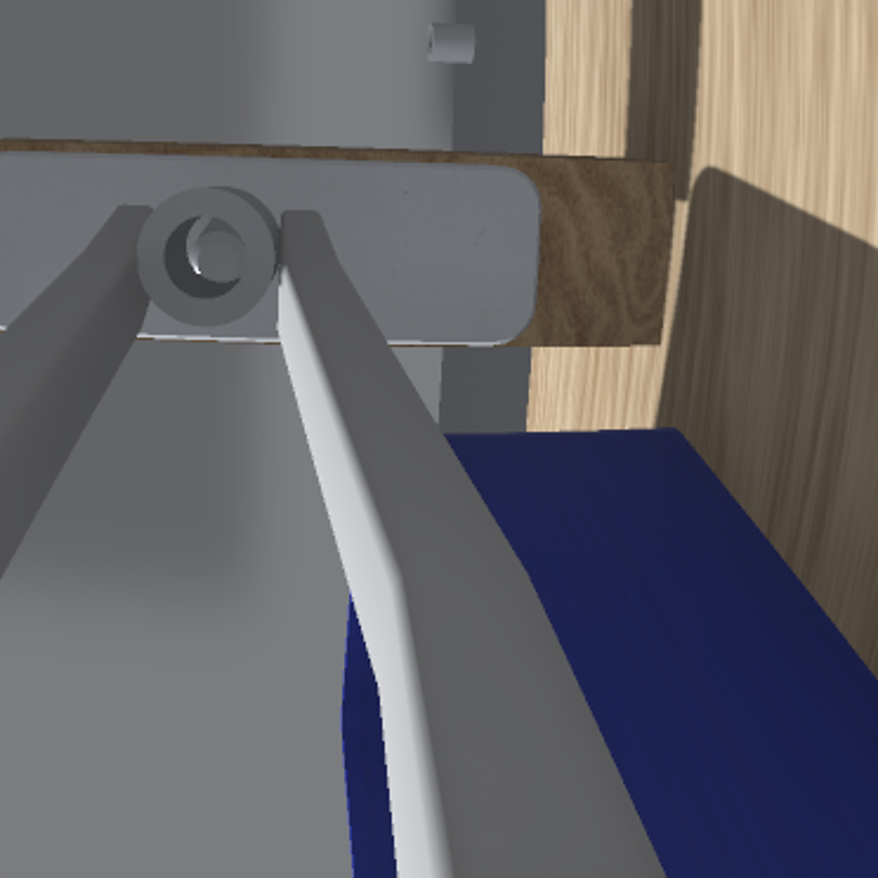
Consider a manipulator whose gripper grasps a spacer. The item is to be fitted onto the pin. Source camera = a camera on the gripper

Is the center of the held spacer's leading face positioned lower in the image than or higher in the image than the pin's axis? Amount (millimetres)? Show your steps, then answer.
Leading end at (221, 246), pin at (217, 263)
Gap along the axis ≈ 11.2 mm
Pushed straight on, it lands at (225, 237)
Its miss has a component of 26.0 px toward the top of the picture
Scale that way ≈ 5.93 px/mm
Offset = 26.0 / 5.93 = 4.4 mm
So: higher, 4.4 mm

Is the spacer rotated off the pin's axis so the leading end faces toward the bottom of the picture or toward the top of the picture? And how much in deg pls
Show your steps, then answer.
Leading end at (221, 246)
20 mm back along its center line: (205, 257)
If it were straight, that would be at (212, 266)
The difference has a component of 9.0 px toward the top of the picture
At about 7.4 px/mm, that's 9.0 / 7.4 = 1.2 mm
Its tail end leans asin(1.2 / 20) = 3° that way, so its leading end points toward the bottom of the picture
So: down, 3°

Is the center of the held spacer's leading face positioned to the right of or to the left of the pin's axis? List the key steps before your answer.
Leading end at (221, 246), pin at (217, 263)
Gap along the axis ≈ 11.2 mm
Pushed straight on, it lands at (225, 237)
Its miss has a component of 8.6 px to the right
Scale that way ≈ 5.97 px/mm
Offset = 8.6 / 5.97 = 1.4 mm
So: right

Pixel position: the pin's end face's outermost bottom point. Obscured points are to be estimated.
(217, 283)

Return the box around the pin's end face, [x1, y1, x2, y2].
[197, 243, 238, 283]
